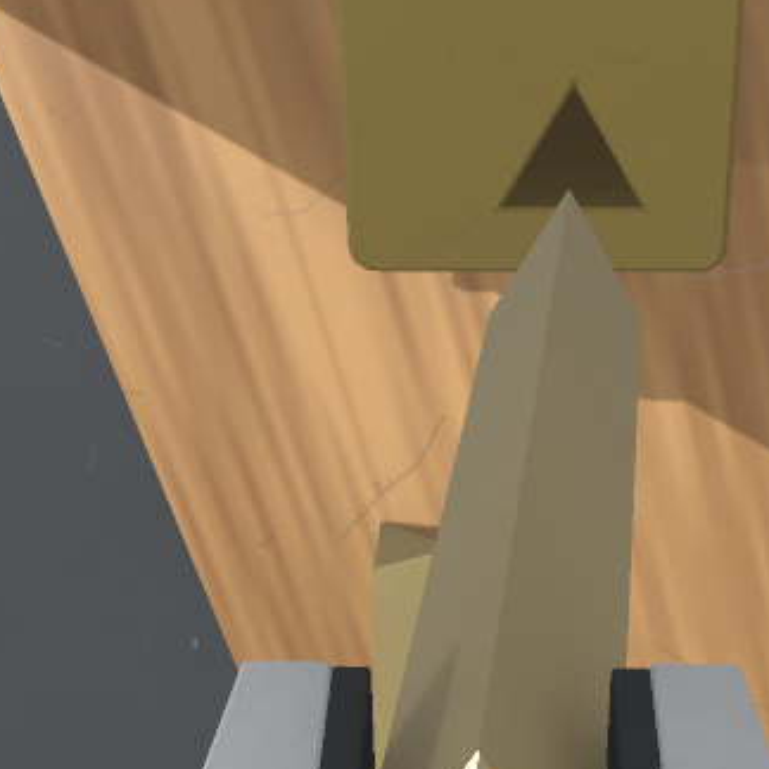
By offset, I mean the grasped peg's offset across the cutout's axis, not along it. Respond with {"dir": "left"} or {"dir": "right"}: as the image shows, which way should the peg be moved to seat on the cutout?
{"dir": "right"}

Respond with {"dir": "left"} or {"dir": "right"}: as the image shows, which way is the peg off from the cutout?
{"dir": "left"}

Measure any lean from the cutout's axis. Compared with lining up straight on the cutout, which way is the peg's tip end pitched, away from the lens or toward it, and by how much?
Away from the lens, 3°

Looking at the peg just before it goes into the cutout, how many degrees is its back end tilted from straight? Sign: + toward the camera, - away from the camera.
+3°

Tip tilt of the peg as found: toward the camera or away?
As found, the tip is tilted 3° away from the camera.

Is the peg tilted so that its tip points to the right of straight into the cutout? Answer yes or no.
yes

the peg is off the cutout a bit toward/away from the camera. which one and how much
away, 1.6 mm

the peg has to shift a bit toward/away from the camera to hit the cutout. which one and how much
toward, 1.6 mm
